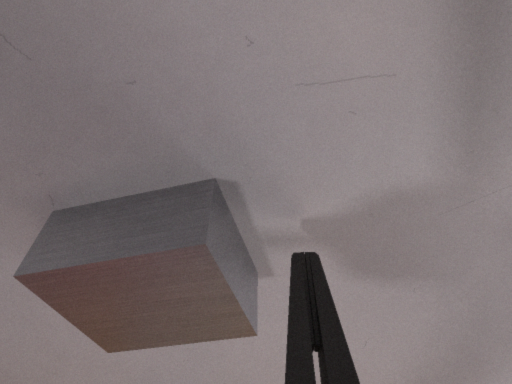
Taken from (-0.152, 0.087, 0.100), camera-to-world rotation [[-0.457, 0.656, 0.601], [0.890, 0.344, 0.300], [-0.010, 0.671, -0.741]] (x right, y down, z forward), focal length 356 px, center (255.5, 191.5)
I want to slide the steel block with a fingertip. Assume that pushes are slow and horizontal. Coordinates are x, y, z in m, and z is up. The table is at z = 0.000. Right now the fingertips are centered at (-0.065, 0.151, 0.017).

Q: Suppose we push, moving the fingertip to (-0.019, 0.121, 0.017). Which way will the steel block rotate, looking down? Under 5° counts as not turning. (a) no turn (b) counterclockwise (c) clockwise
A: c

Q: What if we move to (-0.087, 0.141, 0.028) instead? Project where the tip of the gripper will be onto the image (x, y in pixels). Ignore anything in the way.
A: (317, 235)

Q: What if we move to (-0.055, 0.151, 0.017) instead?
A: (290, 269)

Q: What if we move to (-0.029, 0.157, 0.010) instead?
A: (270, 289)
